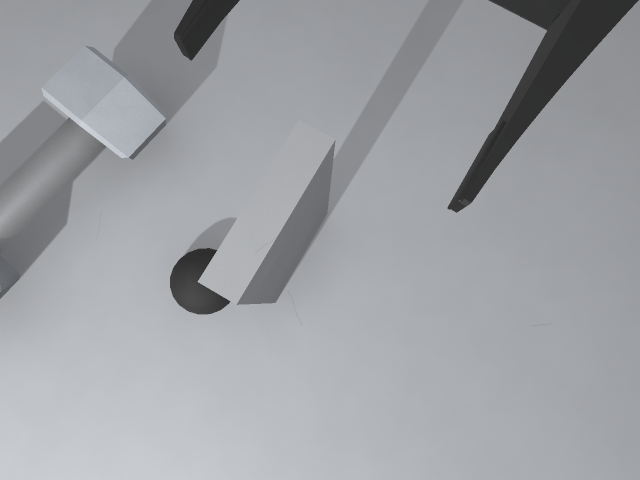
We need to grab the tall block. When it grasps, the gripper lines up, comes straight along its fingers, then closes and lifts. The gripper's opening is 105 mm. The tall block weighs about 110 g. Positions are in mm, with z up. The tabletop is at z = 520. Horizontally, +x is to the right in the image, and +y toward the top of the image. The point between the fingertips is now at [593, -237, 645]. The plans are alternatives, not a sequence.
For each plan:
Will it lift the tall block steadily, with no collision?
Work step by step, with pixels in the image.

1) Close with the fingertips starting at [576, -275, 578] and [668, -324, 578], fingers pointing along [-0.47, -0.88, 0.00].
Open fingertips: [280, 260] and [470, 363]
Their height above the table: 58 mm
Way in: a finger hits the tall block at [317, 178].
Answer: No.

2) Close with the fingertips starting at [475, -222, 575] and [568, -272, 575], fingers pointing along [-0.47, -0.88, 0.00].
Open fingertips: [96, 163] and [265, 255]
Their height above the table: 55 mm
Way in: a finger hits the tall block at [309, 175].
Answer: No.

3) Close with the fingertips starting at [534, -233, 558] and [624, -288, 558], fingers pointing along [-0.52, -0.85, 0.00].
Open fingertips: [213, 193] and [369, 288]
Their height above the table: 38 mm
Way in: clear.
The fingers overlap it by 33 mm from their tips.
Width at the pads: 15 mm
Once gripped, the pads press on it head-on.
Weight: about 110 g
Center of mass: [283, 236]
The pads can hold that.
Answer: Yes.

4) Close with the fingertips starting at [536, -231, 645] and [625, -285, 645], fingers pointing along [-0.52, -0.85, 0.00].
Open fingertips: [143, 107] and [415, 270]
Their height above the table: 125 mm
Way in: clear.
Between the pads: nothing. They close 7 mm to the side of it.
Answer: No.
